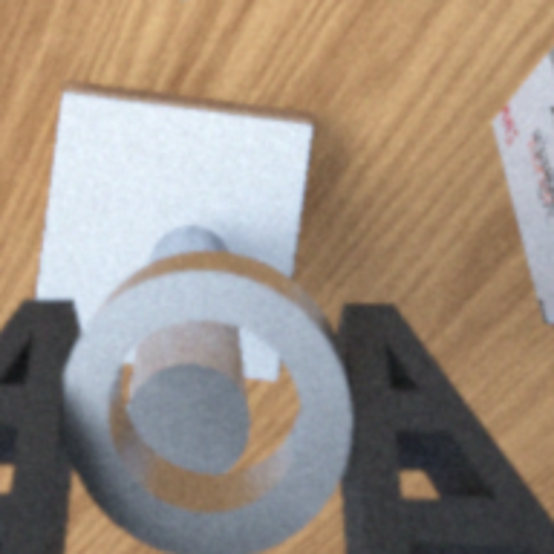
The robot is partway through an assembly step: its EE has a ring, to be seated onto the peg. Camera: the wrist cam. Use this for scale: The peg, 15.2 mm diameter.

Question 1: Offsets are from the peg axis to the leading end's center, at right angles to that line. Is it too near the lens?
Yes
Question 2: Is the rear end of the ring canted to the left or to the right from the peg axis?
left
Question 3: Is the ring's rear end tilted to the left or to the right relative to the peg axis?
left
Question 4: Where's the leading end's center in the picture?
[211, 384]
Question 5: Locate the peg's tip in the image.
[187, 424]
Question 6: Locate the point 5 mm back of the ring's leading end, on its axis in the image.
[205, 411]
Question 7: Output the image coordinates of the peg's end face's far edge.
[188, 486]
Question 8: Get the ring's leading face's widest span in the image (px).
275 px
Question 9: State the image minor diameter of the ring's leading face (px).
262 px
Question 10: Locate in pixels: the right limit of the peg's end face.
[250, 423]
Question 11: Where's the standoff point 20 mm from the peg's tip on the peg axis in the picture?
[186, 525]
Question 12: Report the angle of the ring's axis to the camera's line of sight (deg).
25°
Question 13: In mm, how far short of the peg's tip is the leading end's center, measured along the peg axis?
30.3 mm
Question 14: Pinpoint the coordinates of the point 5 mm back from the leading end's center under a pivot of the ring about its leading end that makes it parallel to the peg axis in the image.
[212, 412]
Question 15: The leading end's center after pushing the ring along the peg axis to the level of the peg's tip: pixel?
[206, 269]
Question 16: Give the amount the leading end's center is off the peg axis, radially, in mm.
19.3 mm
